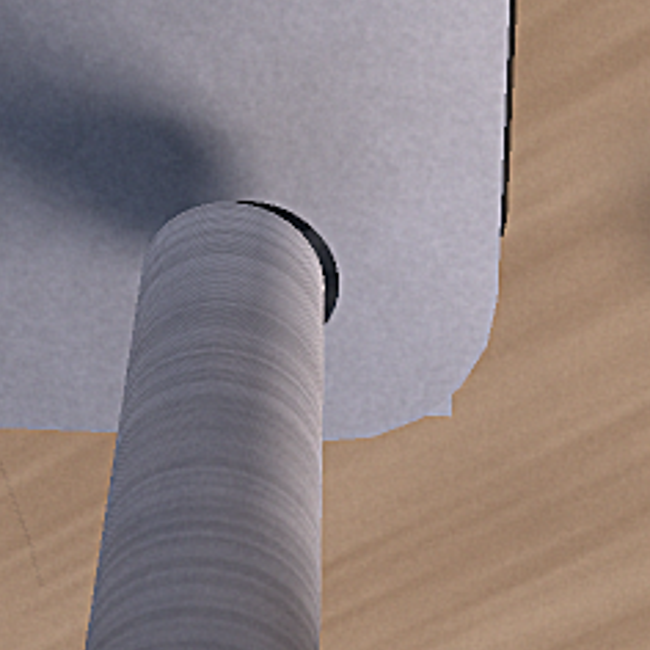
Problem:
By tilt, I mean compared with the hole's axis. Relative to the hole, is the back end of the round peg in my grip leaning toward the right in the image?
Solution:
Yes
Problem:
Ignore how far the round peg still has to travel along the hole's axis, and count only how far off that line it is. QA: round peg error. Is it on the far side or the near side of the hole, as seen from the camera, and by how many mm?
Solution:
Near side, 5.7 mm
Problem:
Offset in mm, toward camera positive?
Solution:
5.7 mm
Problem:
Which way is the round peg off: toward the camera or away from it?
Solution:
Toward the camera, 5.7 mm.
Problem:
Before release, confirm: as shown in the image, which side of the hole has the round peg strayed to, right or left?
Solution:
Left
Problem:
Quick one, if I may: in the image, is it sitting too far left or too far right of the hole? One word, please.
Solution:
left
